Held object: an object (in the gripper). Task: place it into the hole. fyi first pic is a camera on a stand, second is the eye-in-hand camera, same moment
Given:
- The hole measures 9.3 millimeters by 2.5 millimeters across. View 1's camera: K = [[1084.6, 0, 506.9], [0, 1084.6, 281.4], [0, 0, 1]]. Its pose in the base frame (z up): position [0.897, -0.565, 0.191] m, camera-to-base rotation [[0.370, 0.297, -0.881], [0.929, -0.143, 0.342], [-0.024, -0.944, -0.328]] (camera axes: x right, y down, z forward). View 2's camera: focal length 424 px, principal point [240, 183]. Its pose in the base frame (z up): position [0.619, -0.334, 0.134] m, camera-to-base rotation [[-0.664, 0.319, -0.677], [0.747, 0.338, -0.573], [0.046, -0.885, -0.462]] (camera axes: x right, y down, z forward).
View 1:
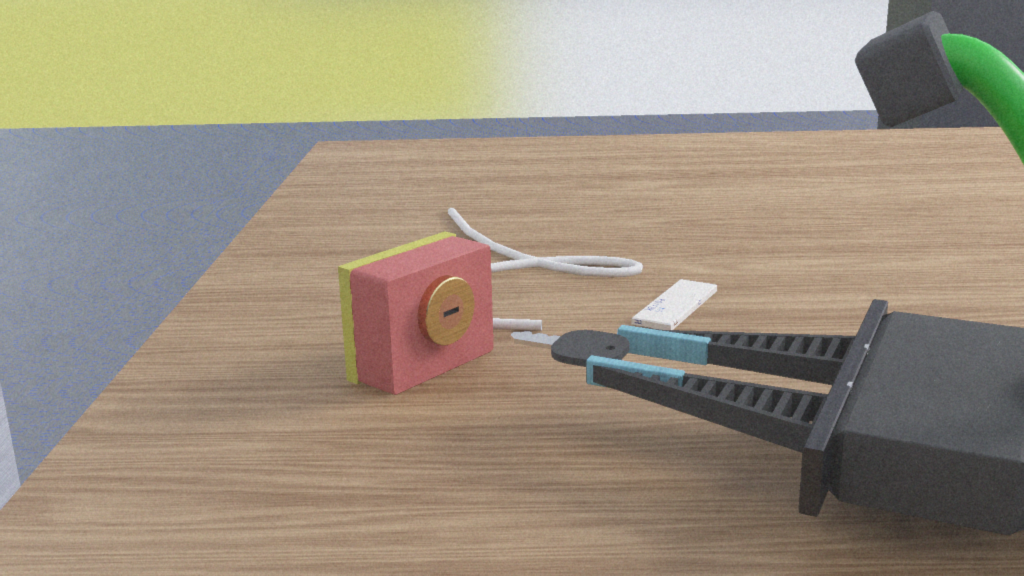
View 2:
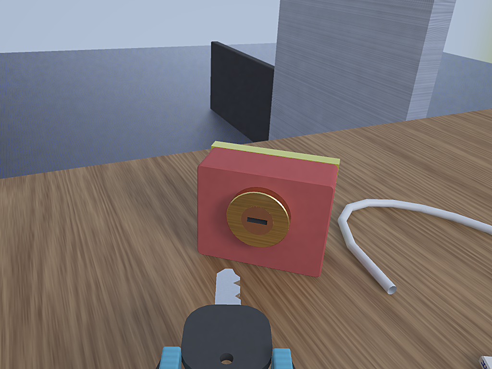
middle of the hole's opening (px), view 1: [451, 311]
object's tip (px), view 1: [512, 335]
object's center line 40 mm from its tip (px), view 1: [606, 350]
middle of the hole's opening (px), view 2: [257, 220]
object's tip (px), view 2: [228, 270]
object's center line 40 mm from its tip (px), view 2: [226, 357]
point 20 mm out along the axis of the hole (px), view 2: [246, 245]
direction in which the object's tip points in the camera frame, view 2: [-0.01, -0.46, 0.89]
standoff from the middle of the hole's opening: 36.5 mm
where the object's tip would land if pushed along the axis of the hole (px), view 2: [251, 221]
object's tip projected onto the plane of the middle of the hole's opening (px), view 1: [446, 315]

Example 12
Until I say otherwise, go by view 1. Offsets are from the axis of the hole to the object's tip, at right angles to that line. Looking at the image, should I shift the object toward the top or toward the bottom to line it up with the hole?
Shift it toward the top of the image.

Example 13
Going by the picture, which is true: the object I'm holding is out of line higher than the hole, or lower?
lower

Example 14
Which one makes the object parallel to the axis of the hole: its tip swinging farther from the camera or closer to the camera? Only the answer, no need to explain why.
farther

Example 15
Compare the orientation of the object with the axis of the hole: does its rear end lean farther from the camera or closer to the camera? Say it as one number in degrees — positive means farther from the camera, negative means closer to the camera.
13

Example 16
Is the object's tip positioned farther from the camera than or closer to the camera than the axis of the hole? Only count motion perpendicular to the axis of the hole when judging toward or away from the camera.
closer

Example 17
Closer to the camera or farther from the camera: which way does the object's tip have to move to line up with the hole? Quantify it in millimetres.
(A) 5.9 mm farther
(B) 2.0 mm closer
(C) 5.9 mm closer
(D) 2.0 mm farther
D

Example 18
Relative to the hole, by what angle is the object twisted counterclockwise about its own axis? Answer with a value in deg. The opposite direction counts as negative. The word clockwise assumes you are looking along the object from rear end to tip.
1

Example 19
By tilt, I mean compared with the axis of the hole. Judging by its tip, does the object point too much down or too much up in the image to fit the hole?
down

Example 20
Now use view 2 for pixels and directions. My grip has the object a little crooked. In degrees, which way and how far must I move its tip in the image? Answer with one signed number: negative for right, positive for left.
-15°

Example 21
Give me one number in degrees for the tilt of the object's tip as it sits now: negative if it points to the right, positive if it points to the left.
+15°
